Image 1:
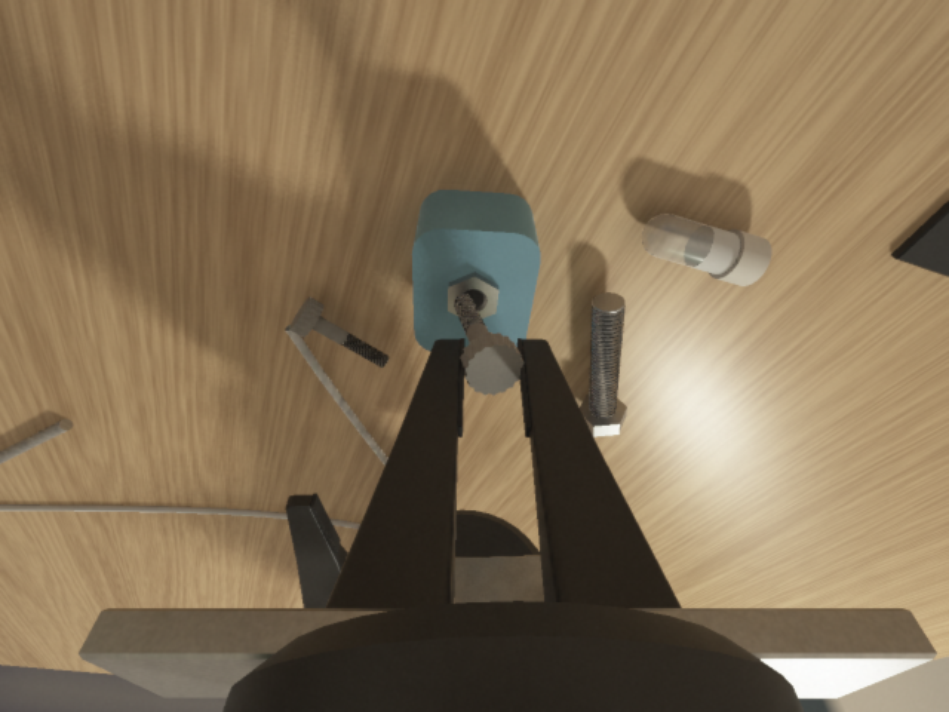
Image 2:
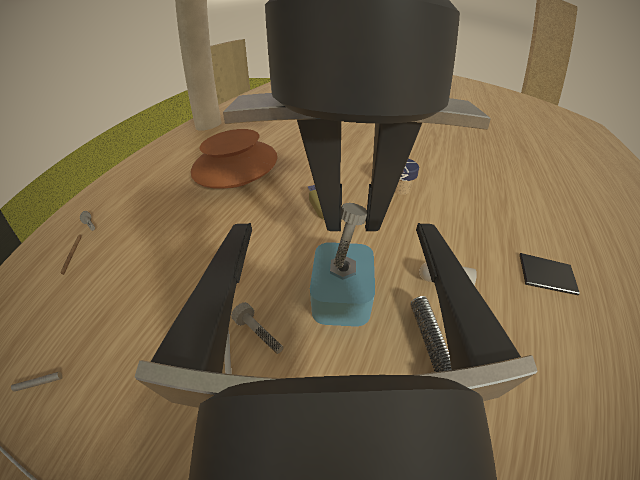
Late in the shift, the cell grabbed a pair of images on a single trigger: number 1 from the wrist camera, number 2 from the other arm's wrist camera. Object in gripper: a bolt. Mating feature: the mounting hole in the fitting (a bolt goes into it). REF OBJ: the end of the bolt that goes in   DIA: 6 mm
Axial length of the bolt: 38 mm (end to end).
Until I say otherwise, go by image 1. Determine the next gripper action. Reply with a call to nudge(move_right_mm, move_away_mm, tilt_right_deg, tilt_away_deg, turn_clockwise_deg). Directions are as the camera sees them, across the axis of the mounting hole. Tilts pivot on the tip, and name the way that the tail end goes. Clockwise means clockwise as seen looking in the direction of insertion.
nudge(3.0, 0.0, -13, 11, 0)
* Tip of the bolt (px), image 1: (462, 302)
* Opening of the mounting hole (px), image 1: (472, 300)
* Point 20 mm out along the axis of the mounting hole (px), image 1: (472, 344)
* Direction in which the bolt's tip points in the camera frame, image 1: [-0.22, -0.52, 0.82]
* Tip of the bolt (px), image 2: (338, 264)
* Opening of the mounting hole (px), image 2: (343, 265)
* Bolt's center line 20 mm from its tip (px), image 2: (346, 236)
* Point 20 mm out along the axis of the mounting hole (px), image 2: (344, 241)
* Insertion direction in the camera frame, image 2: [0.01, 0.74, 0.67]
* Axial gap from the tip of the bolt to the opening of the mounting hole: 0.9 mm
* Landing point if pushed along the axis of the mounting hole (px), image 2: (338, 265)
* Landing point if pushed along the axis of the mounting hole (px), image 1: (462, 300)
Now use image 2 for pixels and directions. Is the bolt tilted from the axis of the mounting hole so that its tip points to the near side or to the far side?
Near side
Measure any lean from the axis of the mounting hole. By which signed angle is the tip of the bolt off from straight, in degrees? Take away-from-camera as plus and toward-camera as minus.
-12°
